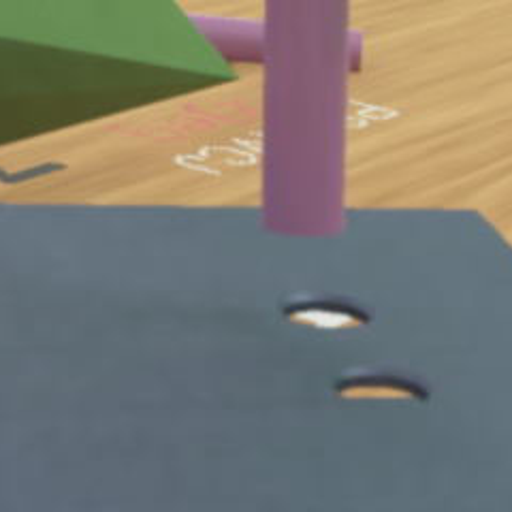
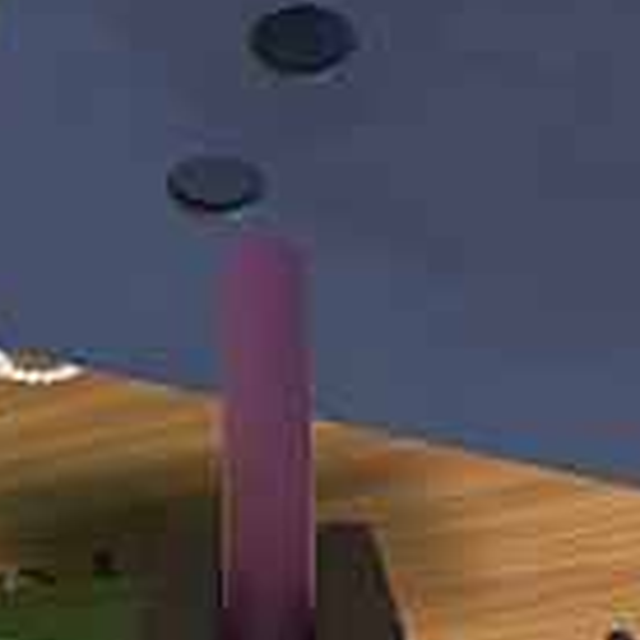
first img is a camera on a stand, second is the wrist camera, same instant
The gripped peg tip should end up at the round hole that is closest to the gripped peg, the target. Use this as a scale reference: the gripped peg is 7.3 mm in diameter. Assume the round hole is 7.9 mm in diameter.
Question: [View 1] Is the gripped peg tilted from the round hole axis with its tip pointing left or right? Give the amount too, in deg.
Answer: right, 3 degrees
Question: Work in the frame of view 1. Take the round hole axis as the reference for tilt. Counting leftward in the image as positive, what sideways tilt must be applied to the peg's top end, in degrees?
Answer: -3°
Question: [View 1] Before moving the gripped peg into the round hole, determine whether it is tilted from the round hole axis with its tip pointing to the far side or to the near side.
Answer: near side
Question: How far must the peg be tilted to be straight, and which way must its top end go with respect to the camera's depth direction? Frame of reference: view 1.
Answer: 4 degrees, top end toward the camera
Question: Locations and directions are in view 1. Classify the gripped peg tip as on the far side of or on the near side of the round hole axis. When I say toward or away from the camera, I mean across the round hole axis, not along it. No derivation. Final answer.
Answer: near side
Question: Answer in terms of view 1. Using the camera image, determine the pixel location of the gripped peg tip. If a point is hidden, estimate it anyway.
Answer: (302, 226)
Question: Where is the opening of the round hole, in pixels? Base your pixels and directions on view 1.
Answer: (326, 309)
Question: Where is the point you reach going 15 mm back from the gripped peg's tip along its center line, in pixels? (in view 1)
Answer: (306, 55)
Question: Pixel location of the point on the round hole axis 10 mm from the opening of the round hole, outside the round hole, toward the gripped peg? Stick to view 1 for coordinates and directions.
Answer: (335, 202)
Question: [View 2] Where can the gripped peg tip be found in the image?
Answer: (265, 262)
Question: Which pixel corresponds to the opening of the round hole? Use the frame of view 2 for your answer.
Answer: (215, 189)
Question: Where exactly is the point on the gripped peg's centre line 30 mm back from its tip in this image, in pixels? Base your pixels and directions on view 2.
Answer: (268, 589)
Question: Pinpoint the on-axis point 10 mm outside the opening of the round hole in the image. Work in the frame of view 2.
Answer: (215, 283)
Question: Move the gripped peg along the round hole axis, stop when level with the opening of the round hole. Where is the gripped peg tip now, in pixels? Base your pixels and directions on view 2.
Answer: (264, 181)
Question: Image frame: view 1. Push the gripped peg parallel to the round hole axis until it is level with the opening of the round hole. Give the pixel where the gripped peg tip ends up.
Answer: (295, 319)
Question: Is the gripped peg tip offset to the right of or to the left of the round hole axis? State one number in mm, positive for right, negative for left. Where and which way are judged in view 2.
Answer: 4.2
